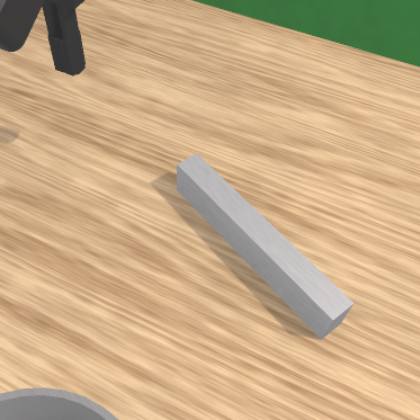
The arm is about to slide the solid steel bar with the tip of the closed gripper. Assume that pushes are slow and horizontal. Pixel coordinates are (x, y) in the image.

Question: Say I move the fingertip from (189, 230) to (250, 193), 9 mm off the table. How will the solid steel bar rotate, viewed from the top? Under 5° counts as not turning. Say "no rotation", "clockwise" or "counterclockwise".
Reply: clockwise

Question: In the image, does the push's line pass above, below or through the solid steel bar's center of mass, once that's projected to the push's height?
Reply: Above it

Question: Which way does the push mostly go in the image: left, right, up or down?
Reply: right
